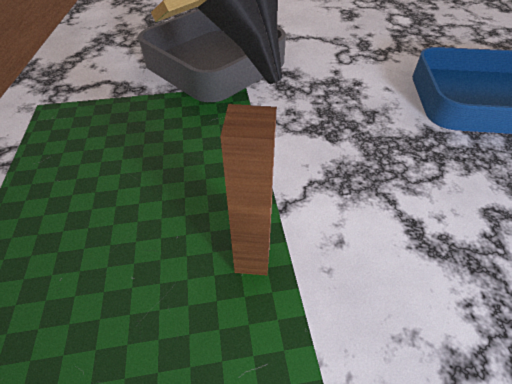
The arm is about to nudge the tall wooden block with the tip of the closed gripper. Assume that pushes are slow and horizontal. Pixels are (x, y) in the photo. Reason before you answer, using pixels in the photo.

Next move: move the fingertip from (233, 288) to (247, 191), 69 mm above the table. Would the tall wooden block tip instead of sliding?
Center of mass: (251, 206)
The push is 69 mm up, and the edge of the base is 11 mm past the center of mass.
Tipping takes table friction over about 0.2, and most tables have more.
Answer: Yes
